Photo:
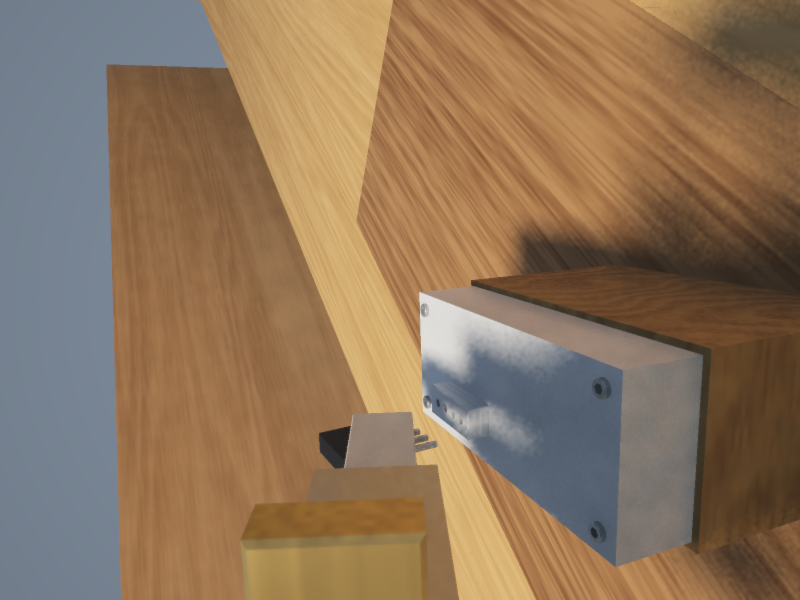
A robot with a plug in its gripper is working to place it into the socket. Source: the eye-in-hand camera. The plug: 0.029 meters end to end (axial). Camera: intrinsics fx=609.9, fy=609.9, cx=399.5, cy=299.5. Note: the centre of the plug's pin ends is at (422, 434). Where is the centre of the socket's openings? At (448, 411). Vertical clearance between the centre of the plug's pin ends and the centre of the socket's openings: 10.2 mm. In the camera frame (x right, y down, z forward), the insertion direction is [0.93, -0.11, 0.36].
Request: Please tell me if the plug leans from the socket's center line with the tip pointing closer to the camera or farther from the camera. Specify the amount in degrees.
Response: farther, 4 degrees
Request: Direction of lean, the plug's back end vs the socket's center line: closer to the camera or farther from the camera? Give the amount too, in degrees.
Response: closer, 4 degrees
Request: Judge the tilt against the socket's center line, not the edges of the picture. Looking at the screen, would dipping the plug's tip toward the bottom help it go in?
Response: Yes
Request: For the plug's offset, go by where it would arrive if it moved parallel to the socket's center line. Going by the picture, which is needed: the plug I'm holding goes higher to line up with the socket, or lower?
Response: higher
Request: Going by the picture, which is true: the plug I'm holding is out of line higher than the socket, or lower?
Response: lower
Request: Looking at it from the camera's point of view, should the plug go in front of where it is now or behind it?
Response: behind
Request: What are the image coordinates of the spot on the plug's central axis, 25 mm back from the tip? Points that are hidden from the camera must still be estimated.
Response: (344, 453)
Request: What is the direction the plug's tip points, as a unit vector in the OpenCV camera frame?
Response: [0.89, -0.12, 0.44]
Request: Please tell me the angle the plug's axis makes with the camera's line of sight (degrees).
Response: 64 degrees
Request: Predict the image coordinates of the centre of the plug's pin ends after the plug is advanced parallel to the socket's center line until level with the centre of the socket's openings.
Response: (453, 428)
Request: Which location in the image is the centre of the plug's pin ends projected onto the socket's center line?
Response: (418, 416)
